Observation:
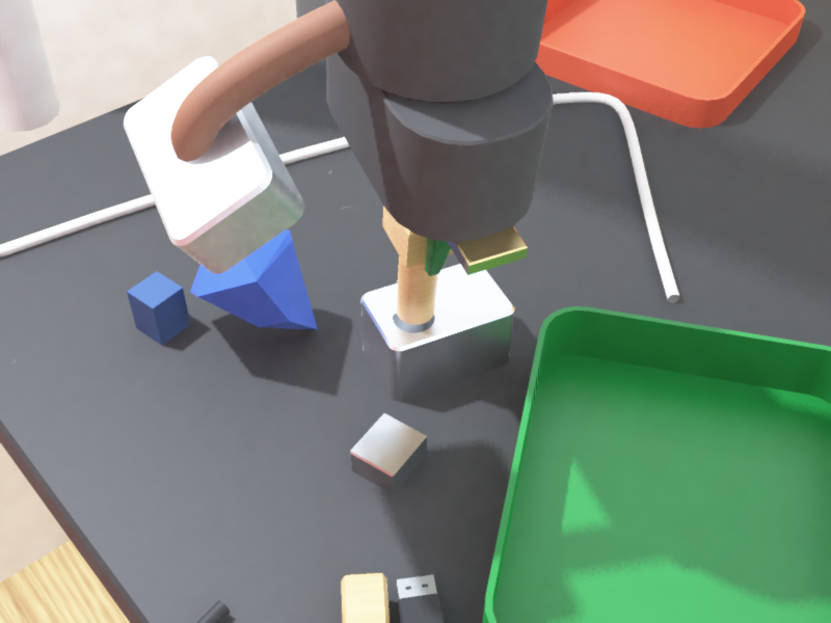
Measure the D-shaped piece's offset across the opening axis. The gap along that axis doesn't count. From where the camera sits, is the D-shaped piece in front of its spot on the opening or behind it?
behind
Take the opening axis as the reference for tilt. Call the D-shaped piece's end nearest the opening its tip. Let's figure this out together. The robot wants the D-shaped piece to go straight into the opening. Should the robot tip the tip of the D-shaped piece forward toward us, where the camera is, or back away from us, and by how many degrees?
Forward toward us, 7.1 degrees.
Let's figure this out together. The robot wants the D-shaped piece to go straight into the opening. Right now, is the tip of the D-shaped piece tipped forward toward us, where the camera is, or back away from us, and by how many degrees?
Back away from us, 7.1 degrees.
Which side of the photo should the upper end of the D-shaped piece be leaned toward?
The left.
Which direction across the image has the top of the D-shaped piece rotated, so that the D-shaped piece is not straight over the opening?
Right
